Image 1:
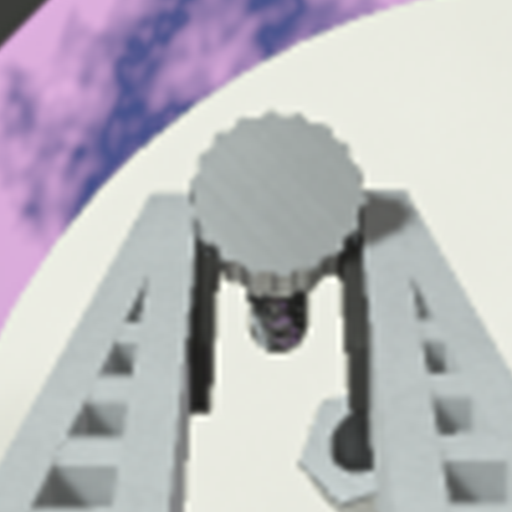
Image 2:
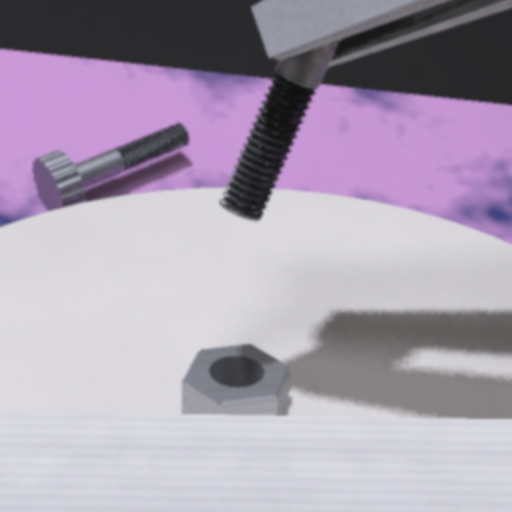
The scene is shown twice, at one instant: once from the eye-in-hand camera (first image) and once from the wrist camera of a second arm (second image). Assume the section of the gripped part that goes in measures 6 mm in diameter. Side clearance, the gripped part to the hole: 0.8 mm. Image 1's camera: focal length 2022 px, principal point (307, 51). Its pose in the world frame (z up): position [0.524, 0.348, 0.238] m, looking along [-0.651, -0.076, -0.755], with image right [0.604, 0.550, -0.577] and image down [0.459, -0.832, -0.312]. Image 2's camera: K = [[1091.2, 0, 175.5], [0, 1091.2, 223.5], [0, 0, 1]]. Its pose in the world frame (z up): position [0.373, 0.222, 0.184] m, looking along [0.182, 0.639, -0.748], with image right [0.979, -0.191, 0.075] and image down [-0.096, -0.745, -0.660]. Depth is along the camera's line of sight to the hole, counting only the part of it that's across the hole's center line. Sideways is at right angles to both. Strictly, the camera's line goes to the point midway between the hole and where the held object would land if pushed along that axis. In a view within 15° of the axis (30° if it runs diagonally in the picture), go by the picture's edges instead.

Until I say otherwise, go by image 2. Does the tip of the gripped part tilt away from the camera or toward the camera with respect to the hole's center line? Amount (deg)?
toward, 12°
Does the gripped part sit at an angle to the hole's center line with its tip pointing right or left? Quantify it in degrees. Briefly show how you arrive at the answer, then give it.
Tip at (239, 211)
20 mm back along its center line: (303, 63)
If it were straight, that would be at (243, 59)
The difference has a component of 60.4 px right
At about 8.42 px/mm, that's 60.4 / 8.42 = 7.2 mm
Its rear end leans asin(7.2 / 20) = 21° that way, so its tip points left
Final answer: left, 21°
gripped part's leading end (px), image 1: (278, 326)
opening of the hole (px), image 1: (362, 440)
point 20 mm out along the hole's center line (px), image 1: (299, 348)
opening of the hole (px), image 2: (236, 371)
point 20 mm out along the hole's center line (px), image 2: (240, 242)
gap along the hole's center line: 24.6 mm
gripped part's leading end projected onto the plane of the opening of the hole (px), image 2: (235, 373)
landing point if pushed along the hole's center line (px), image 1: (357, 442)
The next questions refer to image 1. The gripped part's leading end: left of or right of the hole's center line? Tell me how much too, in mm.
left, 0.5 mm
